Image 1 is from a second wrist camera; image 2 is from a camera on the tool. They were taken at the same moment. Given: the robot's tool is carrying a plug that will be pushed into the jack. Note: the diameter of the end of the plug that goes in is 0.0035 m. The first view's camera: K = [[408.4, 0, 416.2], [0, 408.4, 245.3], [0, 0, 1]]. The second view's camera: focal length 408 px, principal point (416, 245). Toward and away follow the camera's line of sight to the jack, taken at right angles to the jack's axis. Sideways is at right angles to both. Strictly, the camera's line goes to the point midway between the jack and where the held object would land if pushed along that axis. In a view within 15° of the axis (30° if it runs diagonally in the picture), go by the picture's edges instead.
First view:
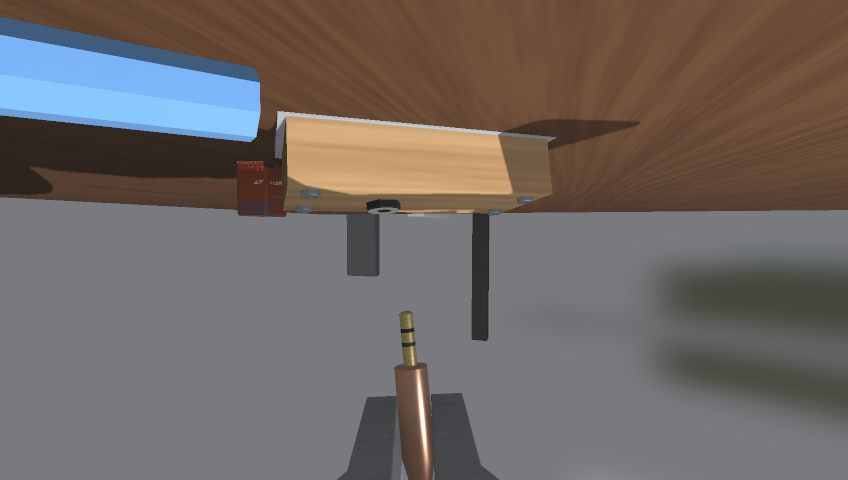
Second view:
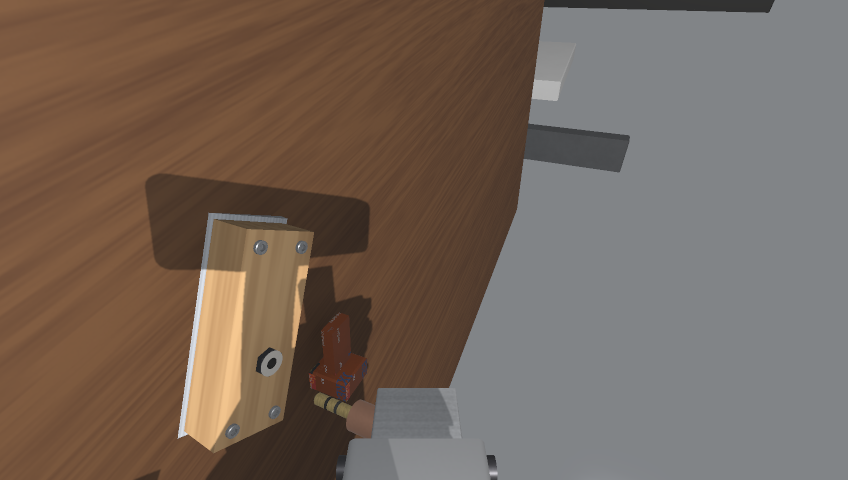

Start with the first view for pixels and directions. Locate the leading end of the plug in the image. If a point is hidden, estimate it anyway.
(405, 311)
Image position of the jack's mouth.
(383, 210)
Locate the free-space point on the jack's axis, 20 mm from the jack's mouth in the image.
(387, 281)
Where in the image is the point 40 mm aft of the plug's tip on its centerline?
(419, 470)
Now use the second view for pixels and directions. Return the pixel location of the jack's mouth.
(271, 363)
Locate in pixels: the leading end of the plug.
(316, 398)
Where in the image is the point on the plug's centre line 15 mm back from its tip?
(358, 416)
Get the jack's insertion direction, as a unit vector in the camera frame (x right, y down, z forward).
[-0.85, -0.22, 0.48]
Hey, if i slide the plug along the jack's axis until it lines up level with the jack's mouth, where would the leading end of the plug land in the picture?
(252, 363)
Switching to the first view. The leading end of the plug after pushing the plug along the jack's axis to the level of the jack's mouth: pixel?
(399, 204)
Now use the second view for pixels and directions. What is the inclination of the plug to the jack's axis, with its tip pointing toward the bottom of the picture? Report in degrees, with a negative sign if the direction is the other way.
3
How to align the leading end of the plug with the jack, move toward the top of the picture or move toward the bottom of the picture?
Up
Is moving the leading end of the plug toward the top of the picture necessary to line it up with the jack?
Yes
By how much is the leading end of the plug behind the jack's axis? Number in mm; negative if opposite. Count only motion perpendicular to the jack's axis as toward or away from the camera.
-8.0
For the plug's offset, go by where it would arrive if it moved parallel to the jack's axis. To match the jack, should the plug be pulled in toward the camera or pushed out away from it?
Pushed out
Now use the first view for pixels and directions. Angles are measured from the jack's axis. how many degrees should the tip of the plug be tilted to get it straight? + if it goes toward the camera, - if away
-3°
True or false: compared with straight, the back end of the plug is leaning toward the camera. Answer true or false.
false
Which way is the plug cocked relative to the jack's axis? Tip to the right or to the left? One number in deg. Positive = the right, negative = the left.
-2
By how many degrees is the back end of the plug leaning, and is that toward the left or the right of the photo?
2°, toward the right.
